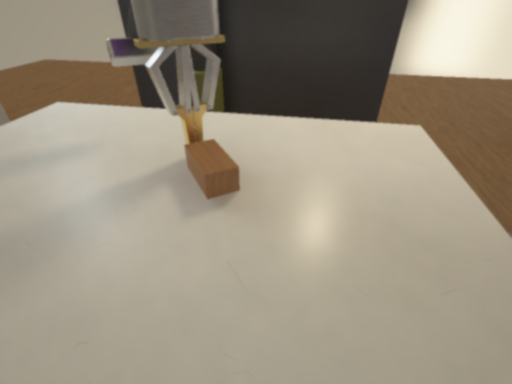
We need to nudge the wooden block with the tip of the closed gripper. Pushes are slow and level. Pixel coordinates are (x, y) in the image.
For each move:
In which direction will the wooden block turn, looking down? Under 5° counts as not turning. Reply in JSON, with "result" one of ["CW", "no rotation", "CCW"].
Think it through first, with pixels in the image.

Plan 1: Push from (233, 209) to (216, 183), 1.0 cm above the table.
Center of mass: (210, 166)
Looking along the push, its line passes 0.3 cm left of the center of mass.
That leaves almost no lever to turn it.
Answer: {"result": "no rotation"}
